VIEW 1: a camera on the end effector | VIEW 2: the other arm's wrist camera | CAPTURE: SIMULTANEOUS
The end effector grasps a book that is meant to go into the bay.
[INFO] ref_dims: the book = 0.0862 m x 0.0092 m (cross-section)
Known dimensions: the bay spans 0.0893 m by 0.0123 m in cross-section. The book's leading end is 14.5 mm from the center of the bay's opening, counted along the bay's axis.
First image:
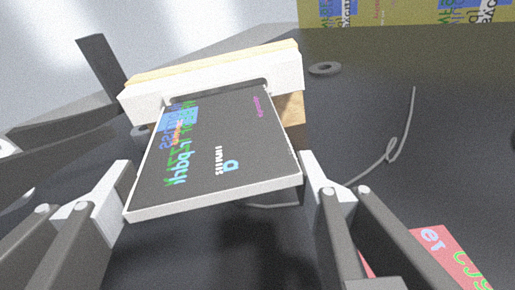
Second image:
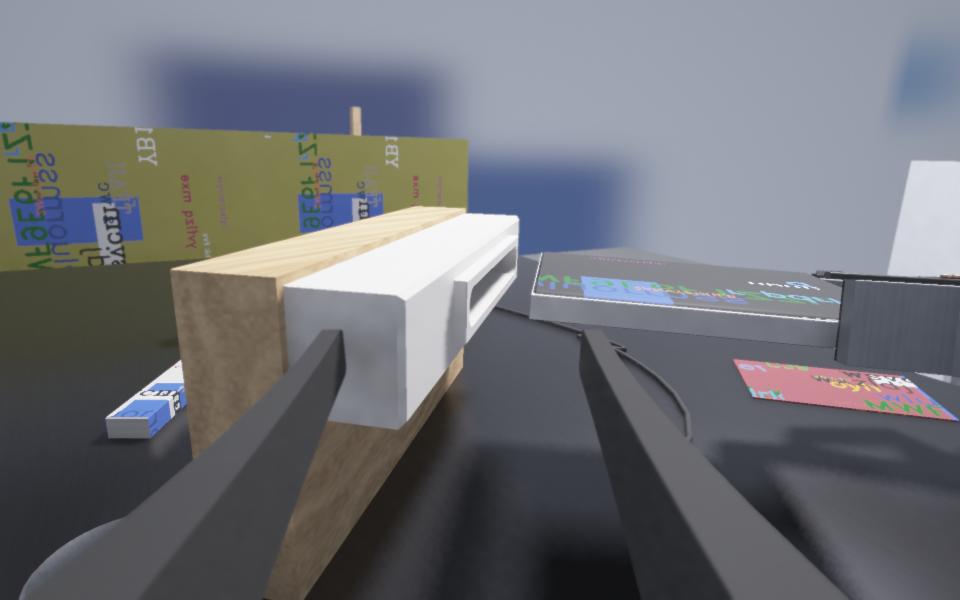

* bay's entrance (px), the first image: (218, 93)
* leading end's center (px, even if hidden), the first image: (215, 99)
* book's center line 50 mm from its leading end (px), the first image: (215, 132)
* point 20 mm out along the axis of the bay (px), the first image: (216, 103)
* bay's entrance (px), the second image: (497, 278)
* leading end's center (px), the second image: (536, 279)
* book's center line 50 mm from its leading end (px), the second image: (679, 291)
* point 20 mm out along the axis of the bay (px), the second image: (552, 282)
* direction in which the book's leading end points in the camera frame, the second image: [-0.99, -0.09, 0.12]
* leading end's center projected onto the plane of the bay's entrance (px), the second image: (497, 276)
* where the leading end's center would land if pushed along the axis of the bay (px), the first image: (217, 92)

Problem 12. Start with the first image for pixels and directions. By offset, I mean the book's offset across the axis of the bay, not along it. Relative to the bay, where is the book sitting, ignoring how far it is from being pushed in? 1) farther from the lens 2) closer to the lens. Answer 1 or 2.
2

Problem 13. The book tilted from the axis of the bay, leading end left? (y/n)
yes

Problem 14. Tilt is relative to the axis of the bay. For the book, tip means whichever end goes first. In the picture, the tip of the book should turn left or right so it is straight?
right

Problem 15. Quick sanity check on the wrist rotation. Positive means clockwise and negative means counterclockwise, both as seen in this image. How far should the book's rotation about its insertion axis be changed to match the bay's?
-2°

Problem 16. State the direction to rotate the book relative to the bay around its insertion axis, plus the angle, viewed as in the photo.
counterclockwise, 2°

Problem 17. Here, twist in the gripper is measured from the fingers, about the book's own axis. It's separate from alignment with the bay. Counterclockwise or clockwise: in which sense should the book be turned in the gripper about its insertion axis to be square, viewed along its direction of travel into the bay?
Clockwise

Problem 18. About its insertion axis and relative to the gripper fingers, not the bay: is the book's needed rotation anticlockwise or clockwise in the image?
clockwise
